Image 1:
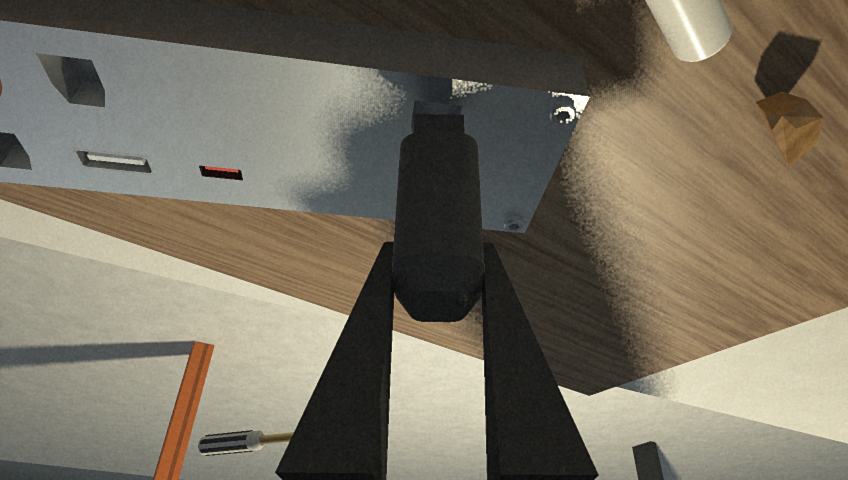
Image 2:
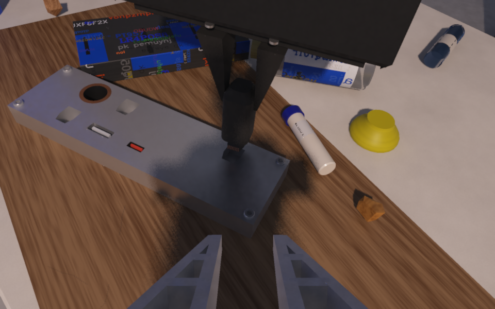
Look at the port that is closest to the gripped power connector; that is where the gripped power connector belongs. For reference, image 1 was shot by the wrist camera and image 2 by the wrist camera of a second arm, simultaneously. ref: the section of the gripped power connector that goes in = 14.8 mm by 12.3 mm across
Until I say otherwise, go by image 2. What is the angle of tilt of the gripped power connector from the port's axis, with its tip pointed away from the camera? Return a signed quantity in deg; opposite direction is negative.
-1
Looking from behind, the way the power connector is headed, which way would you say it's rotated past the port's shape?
Counterclockwise.
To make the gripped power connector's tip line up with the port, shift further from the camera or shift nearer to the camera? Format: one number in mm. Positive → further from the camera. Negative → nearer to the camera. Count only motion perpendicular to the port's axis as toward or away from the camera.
-3
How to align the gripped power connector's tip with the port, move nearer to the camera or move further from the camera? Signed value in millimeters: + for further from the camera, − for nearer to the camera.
-3
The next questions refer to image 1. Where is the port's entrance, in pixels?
[434, 124]
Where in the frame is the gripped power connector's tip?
[439, 135]
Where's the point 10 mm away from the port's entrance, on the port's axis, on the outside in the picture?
[434, 150]
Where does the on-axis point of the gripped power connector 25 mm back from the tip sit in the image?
[438, 209]
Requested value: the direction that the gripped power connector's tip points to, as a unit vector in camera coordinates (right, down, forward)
[0.01, -0.81, 0.59]
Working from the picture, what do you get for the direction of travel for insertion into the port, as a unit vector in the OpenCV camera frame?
[0.01, -0.82, 0.58]
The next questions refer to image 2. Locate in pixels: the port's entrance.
[232, 153]
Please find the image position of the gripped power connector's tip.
[236, 143]
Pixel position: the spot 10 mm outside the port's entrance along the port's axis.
[233, 144]
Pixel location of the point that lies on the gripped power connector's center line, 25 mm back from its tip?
[238, 117]
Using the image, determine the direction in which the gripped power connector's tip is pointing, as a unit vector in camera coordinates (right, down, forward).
[-0.09, 0.66, 0.75]
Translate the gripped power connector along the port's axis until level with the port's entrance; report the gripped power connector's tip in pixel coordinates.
[235, 150]
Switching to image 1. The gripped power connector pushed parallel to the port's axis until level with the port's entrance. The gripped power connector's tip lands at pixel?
[439, 114]
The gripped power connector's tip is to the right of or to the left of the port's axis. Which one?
Right
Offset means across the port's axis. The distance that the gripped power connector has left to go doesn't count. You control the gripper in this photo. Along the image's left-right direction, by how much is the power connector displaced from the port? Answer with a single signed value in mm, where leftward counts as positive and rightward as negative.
-1 mm
